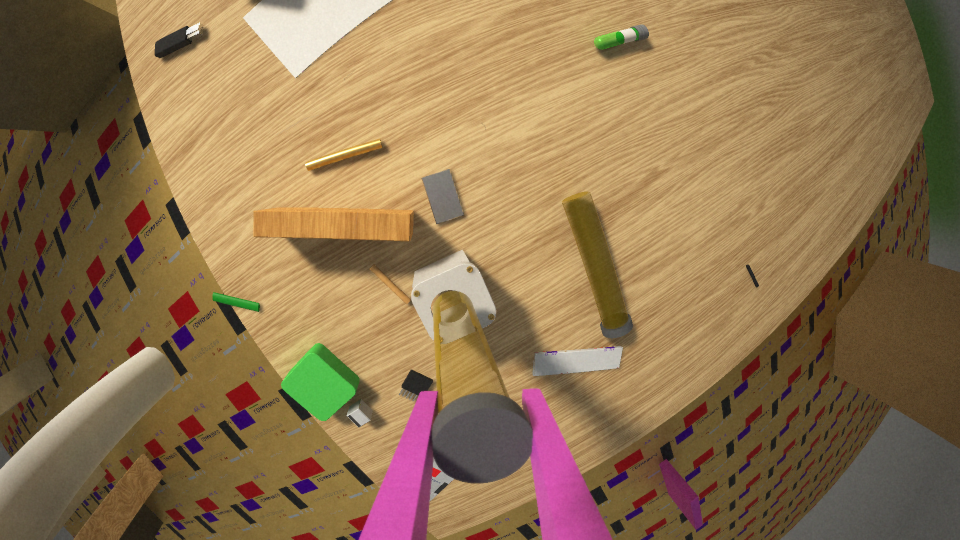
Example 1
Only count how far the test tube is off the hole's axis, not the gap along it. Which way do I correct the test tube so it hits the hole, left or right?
left

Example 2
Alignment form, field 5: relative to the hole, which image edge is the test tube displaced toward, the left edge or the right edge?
Right edge

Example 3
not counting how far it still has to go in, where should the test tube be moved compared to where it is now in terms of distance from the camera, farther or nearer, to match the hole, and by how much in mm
farther, 6.3 mm
